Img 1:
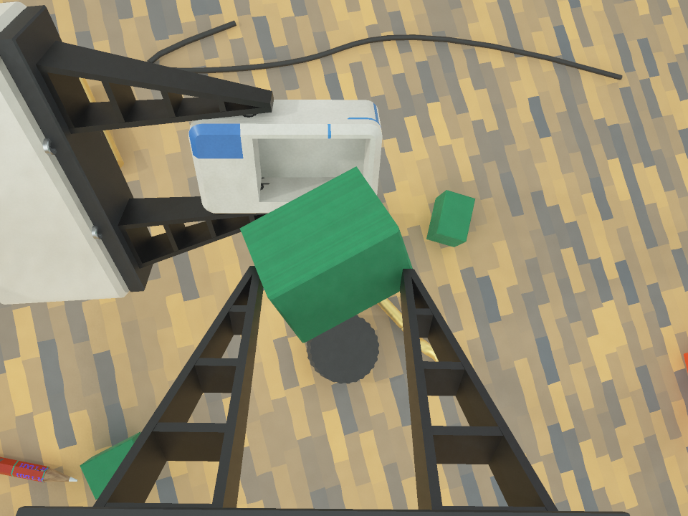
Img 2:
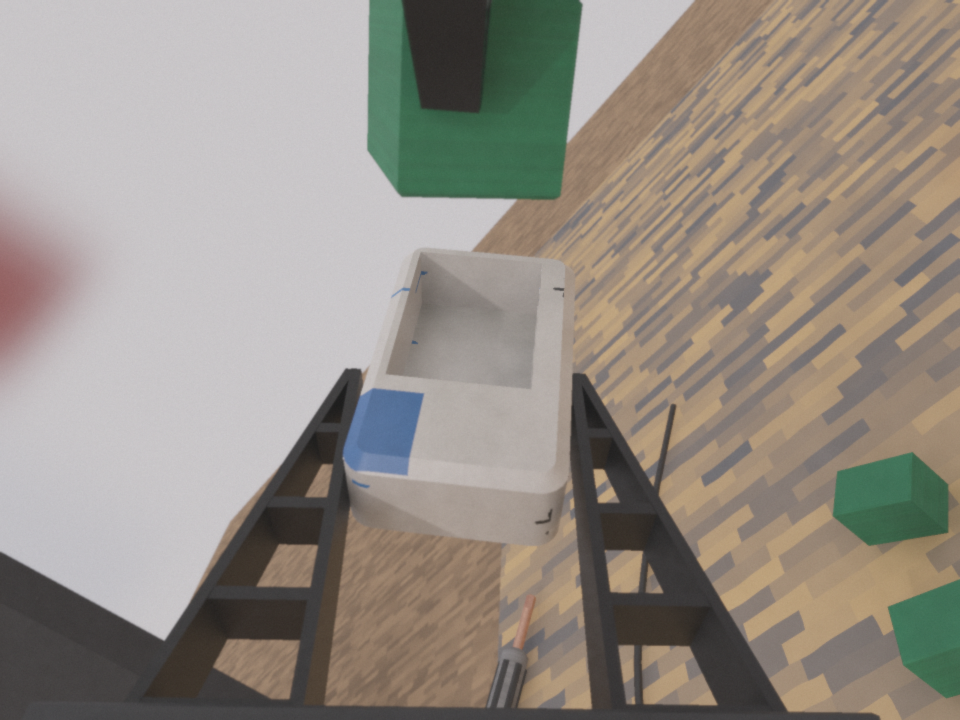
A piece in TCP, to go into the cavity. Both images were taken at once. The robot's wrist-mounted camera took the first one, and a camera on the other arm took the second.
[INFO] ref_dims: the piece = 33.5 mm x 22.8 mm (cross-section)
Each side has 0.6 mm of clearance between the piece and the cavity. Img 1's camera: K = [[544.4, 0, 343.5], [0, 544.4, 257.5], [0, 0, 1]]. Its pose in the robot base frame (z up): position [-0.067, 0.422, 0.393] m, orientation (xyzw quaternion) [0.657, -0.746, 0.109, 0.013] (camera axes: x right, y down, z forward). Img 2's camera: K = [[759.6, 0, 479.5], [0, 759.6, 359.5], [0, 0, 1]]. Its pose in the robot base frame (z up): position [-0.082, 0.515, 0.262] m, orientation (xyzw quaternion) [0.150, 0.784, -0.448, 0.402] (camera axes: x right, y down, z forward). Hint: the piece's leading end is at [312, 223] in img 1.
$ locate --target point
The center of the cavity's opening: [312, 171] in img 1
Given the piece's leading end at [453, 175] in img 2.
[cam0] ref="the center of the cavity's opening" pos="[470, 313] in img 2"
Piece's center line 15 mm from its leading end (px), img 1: [332, 260]
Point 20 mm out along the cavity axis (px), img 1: [312, 214]
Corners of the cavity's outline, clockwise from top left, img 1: [252, 138], [370, 138], [365, 201], [259, 202]
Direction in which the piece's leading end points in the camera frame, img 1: [-0.38, -0.67, 0.64]
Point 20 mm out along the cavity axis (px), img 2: [473, 218]
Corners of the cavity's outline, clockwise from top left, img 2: [420, 251], [542, 262], [531, 389], [385, 374]
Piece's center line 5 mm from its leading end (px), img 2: [455, 142]
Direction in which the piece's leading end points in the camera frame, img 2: [-0.07, 0.91, 0.41]
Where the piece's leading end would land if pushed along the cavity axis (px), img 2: [452, 312]
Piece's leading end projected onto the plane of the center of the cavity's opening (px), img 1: [311, 163]
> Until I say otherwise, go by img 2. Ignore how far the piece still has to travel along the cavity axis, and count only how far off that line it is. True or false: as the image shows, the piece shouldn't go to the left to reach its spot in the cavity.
True
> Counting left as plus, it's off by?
3.3 mm
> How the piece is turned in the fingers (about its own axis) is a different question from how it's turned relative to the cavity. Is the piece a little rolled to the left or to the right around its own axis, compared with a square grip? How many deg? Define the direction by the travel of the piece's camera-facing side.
20° right
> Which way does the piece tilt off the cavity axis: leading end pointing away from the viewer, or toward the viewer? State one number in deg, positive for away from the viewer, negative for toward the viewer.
-19
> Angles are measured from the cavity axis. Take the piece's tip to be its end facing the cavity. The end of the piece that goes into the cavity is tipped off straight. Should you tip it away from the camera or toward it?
away
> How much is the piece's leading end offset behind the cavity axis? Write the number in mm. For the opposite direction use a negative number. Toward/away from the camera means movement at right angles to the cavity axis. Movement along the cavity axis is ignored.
0.3
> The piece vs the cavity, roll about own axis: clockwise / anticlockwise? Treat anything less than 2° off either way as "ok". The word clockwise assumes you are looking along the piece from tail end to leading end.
Anticlockwise
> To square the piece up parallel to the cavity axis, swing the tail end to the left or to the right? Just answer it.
Left
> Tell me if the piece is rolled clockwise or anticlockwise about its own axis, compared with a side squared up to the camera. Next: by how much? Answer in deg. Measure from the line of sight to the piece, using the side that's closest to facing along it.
13° anticlockwise
